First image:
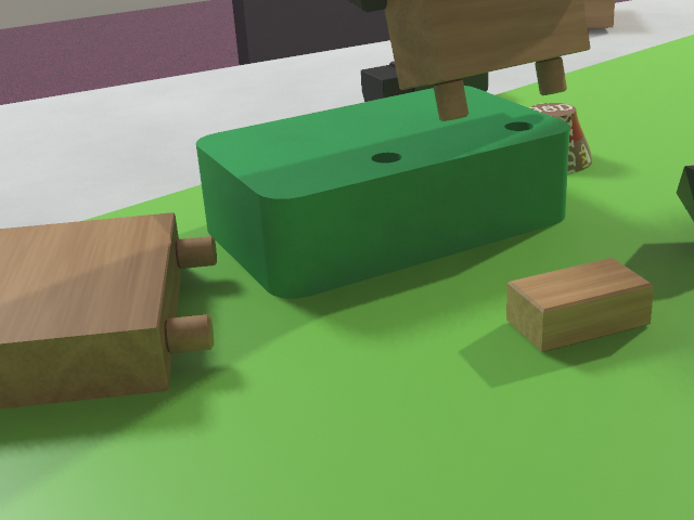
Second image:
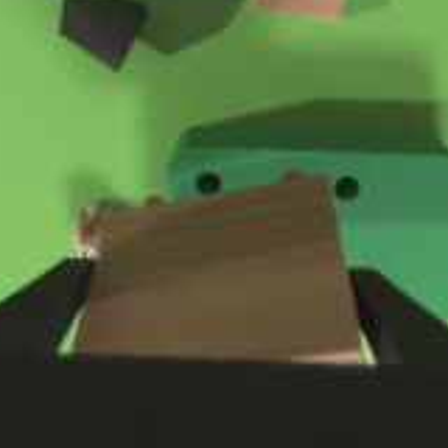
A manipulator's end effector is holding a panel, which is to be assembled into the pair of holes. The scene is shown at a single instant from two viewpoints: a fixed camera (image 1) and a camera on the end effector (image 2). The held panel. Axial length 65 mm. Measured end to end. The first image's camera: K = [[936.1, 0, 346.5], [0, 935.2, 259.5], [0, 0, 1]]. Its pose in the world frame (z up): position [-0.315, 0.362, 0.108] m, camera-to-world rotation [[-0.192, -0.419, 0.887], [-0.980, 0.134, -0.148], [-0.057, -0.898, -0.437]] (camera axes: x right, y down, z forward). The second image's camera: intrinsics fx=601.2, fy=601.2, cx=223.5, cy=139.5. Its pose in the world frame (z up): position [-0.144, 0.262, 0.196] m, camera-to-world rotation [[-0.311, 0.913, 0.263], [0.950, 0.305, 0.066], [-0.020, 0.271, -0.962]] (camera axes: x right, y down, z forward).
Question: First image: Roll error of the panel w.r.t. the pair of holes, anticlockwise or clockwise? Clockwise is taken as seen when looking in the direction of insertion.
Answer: Anticlockwise
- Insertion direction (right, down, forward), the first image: [0.06, 0.90, 0.44]

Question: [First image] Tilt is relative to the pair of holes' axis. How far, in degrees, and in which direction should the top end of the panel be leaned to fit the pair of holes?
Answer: 10° to the right

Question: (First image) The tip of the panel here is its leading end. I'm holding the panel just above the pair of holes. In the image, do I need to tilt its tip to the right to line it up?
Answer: No

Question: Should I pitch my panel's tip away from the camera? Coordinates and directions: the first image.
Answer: Yes.

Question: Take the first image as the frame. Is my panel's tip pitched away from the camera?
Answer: No.
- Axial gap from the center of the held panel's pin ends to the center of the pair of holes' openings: 6.8 mm

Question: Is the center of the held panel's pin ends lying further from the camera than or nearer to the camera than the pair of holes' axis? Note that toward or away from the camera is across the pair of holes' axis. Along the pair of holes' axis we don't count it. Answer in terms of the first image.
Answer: Further

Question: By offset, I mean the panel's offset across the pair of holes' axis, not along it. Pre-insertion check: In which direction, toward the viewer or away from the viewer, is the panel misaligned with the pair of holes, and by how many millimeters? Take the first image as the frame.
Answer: Away from the viewer, 9.2 mm
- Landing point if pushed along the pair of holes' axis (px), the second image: [223, 183]
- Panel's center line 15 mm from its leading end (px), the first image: [496, 49]
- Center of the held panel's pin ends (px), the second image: [222, 191]
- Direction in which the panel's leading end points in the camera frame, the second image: [0.02, -0.55, 0.83]
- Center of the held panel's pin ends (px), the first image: [506, 105]
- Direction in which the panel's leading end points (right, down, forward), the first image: [0.20, 0.96, 0.17]
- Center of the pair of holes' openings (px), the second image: [277, 186]
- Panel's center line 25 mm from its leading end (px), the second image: [220, 252]

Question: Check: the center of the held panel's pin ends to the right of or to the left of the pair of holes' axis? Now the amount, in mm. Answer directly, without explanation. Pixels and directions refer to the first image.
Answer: 13.5 mm right

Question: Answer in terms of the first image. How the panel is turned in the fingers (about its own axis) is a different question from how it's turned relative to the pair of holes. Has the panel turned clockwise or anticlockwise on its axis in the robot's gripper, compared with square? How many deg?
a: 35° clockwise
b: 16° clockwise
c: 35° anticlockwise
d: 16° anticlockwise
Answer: d
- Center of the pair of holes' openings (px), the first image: [454, 141]
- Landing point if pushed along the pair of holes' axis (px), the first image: [506, 129]
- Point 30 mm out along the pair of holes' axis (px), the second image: [285, 227]

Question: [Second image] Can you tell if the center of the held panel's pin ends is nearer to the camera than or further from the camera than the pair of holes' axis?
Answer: Nearer

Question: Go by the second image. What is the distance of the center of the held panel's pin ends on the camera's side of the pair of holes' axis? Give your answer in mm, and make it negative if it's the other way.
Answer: 1.9
